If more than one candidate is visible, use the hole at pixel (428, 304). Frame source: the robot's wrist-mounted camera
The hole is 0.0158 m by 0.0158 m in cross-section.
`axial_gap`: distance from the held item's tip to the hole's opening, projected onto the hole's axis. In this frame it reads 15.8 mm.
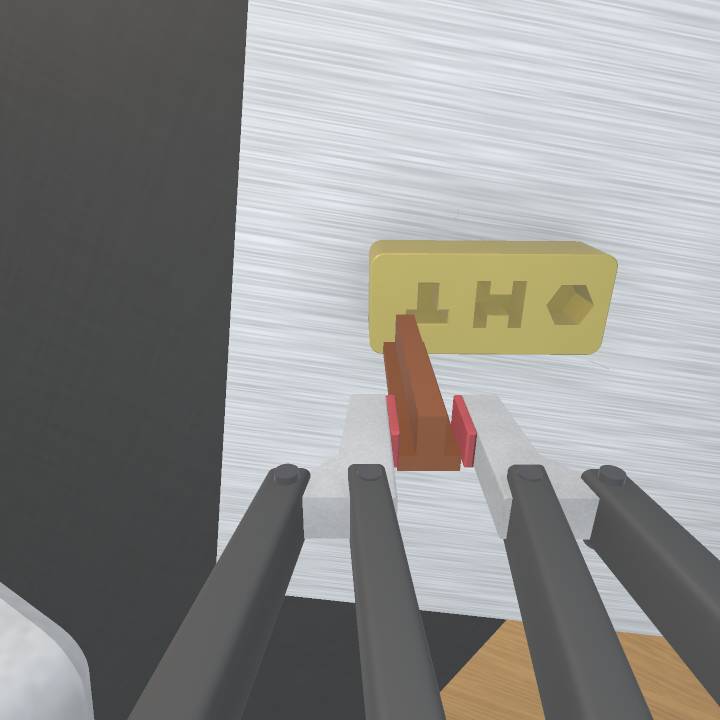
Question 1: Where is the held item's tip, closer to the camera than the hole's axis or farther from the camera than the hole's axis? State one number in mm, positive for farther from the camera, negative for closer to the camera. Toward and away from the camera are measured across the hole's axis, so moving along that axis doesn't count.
+2.2
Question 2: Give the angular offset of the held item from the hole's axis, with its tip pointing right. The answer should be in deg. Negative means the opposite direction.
0
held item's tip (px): (404, 333)
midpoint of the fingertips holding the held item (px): (423, 410)
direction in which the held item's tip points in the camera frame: [0.00, -0.40, 0.92]
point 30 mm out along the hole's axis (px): (440, 331)
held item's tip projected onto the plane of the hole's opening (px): (400, 319)
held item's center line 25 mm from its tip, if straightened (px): (410, 362)
